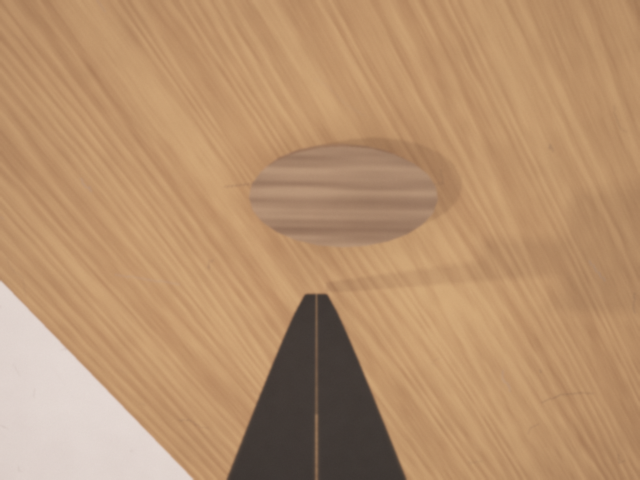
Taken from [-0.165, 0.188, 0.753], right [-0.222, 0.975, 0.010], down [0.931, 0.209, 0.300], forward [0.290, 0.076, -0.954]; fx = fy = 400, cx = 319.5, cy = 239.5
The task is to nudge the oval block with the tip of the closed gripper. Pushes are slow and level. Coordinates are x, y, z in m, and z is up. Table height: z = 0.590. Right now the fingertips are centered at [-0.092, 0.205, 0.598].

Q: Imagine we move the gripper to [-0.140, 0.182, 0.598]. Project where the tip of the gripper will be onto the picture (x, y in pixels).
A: [285, 174]

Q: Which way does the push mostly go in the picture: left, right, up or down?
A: up

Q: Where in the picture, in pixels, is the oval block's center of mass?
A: [342, 195]

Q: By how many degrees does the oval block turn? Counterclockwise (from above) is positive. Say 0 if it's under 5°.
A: -38
